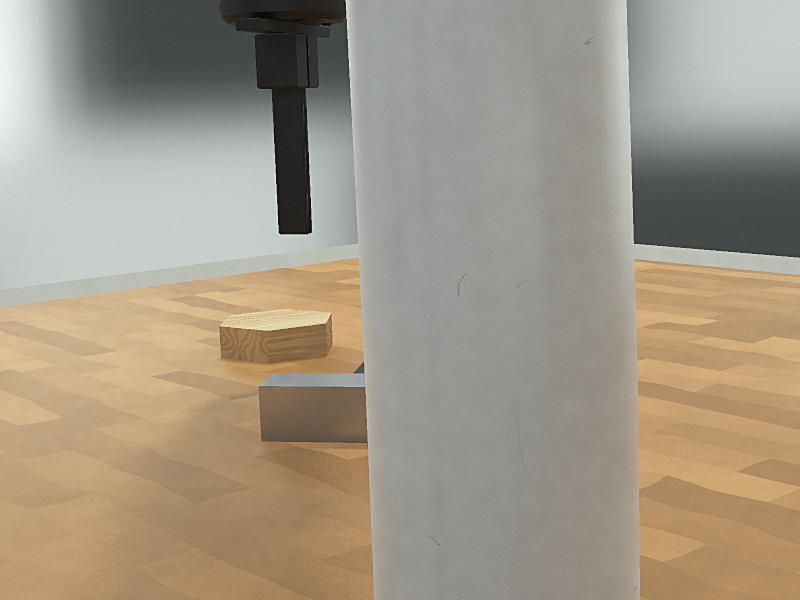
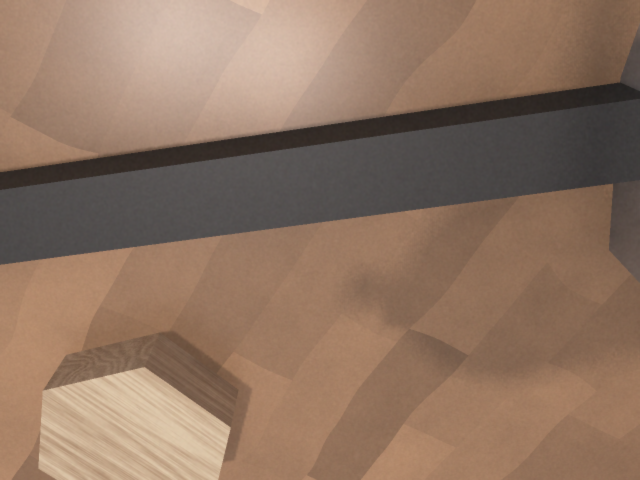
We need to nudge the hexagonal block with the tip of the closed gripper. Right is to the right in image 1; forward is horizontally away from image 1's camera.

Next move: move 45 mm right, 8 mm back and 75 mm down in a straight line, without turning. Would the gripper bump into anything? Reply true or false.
true
